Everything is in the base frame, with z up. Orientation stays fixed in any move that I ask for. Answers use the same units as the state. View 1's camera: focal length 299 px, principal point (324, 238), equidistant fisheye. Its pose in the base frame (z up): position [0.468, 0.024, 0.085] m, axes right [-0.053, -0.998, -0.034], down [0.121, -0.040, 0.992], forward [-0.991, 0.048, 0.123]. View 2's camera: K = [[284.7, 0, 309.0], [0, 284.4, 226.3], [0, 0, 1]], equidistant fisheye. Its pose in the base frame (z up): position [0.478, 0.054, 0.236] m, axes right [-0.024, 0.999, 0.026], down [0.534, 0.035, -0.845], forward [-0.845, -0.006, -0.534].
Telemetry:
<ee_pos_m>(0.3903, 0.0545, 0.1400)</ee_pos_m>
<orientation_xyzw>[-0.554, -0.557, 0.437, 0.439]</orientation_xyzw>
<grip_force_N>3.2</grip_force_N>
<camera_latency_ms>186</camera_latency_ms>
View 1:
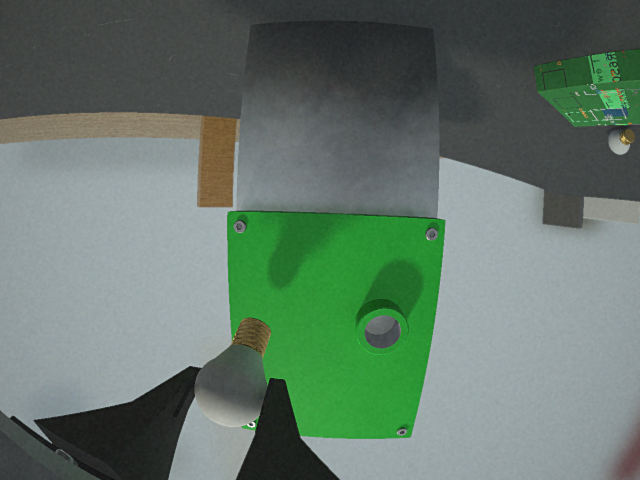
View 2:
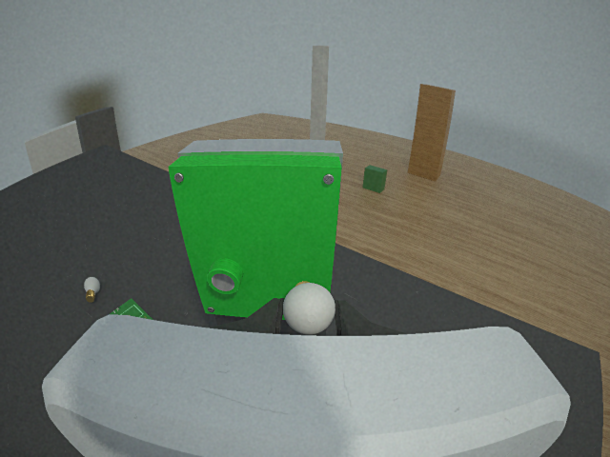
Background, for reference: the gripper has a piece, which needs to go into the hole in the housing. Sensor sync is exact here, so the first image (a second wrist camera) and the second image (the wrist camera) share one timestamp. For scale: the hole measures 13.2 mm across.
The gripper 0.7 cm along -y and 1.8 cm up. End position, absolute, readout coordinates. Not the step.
(0.3903, 0.0475, 0.1580)
